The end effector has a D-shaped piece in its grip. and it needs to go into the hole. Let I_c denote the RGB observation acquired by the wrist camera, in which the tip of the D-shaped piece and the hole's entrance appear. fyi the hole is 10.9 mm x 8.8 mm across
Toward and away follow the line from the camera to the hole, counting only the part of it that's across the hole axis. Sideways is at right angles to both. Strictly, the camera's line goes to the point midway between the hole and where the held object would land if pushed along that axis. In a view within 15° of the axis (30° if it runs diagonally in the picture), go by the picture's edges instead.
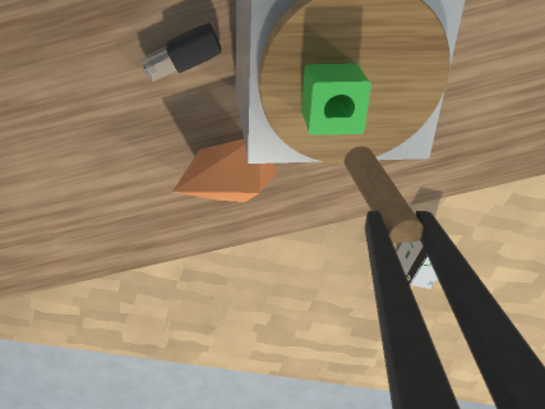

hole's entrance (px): (339, 108)
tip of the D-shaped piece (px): (358, 159)
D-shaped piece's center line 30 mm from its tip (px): (393, 214)
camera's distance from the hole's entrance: 20.3 cm
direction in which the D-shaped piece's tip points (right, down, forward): [-0.14, -0.56, 0.82]
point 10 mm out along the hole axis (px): (345, 121)
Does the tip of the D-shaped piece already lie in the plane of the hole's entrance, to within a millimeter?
no
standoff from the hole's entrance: 23.9 mm
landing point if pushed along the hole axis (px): (342, 125)
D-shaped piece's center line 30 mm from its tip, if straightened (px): (385, 213)
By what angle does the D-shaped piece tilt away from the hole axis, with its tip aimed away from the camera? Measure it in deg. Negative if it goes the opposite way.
-3
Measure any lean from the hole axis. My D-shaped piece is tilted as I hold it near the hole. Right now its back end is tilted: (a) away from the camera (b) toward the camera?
a
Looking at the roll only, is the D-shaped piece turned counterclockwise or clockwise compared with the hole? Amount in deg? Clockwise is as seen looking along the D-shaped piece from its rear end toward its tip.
0°
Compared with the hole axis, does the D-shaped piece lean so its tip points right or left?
left
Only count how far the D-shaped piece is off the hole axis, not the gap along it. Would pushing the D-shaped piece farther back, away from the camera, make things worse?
Yes
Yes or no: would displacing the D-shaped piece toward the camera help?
Yes
